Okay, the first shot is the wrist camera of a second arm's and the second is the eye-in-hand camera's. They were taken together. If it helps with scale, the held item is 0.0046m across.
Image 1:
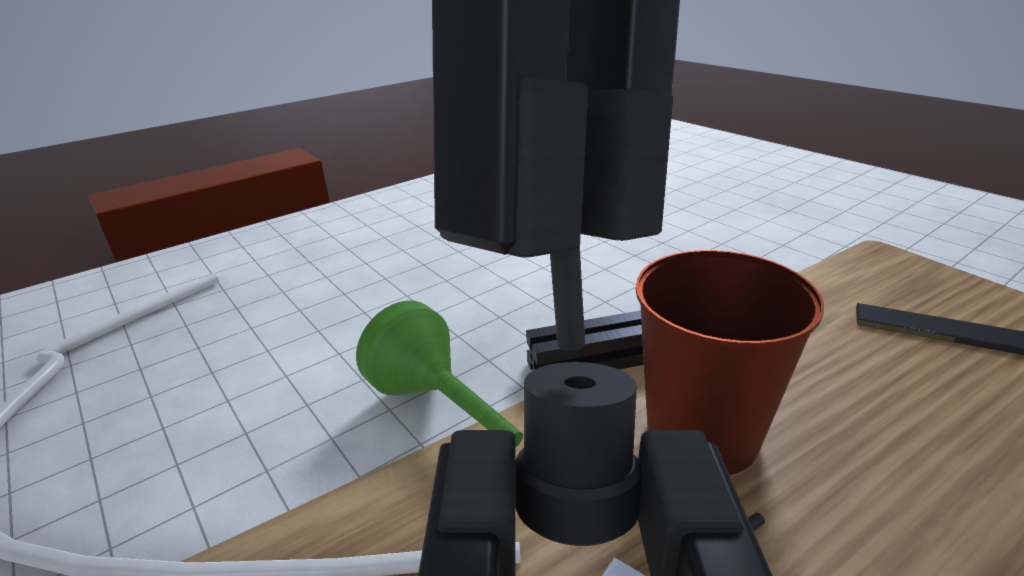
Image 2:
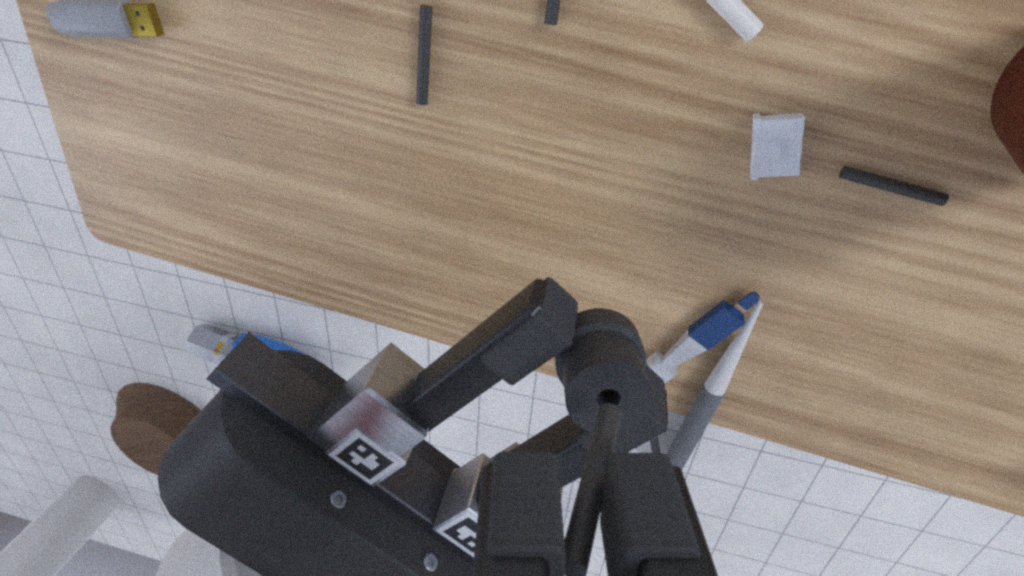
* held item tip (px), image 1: (571, 342)
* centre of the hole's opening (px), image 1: (579, 382)
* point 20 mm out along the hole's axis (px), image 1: (583, 264)
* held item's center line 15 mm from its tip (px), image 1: (565, 262)
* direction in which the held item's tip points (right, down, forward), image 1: [0.10, 0.86, 0.51]
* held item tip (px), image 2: (610, 412)
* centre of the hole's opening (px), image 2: (608, 399)
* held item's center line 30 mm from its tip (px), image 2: (579, 537)
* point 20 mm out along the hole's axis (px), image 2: (622, 462)
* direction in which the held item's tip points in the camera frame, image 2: [0.29, -0.50, 0.81]
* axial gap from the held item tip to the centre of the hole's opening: 6.7 mm
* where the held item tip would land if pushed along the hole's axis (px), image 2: (606, 393)
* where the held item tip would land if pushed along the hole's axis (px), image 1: (570, 380)
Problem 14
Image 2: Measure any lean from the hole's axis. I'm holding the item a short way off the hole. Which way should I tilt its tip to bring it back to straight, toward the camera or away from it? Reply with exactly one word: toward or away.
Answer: away
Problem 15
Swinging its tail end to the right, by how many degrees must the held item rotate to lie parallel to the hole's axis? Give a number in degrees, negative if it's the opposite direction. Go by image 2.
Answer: 17
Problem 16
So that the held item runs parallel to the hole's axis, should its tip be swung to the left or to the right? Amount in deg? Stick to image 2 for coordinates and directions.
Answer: left, 17°
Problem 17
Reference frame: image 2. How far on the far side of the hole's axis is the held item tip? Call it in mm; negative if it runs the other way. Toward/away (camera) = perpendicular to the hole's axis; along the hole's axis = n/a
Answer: -1.7
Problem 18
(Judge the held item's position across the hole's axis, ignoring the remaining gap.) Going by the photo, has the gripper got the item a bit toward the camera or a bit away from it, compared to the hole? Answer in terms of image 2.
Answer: A bit toward the camera, 1.7 mm.
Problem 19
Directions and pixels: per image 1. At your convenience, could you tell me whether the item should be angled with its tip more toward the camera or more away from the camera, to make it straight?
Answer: Toward
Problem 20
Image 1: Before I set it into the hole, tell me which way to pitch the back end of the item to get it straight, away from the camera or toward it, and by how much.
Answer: Away from the camera by 17°
